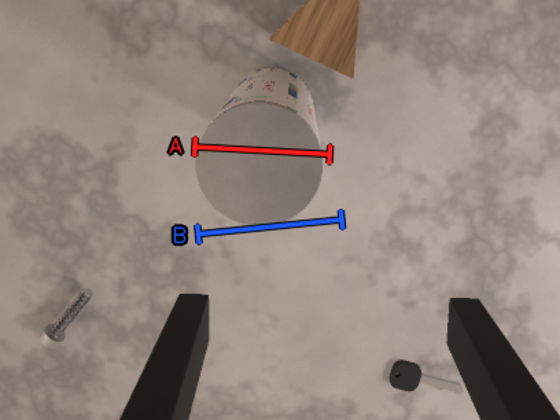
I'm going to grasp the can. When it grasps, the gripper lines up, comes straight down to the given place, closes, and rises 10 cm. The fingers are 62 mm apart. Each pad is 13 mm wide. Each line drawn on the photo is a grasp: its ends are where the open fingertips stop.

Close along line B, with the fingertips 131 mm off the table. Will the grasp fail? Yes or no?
Yes
